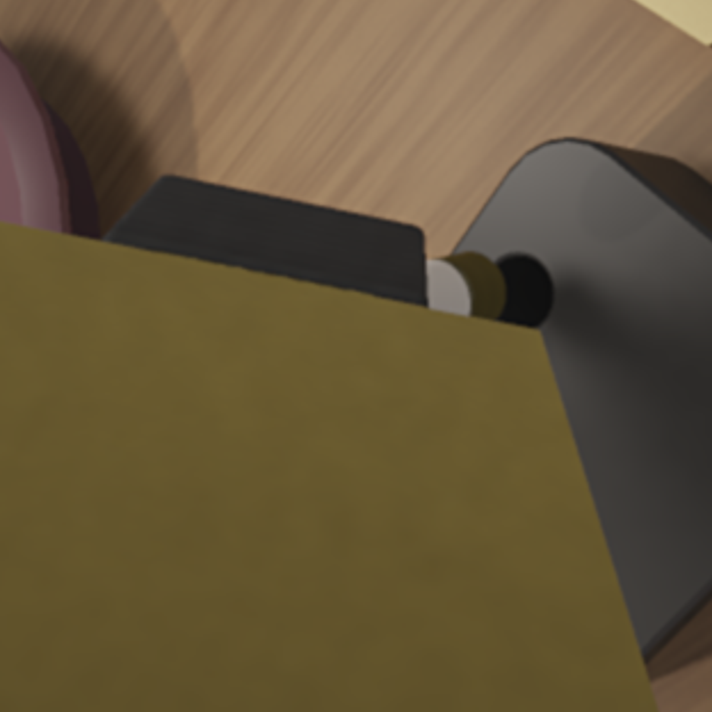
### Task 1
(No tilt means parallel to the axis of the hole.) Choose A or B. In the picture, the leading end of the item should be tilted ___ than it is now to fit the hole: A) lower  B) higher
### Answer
A
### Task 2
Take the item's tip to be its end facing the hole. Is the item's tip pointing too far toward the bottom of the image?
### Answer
No
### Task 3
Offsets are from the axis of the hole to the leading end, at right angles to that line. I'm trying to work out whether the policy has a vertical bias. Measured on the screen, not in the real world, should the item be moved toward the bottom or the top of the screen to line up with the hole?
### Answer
Bottom
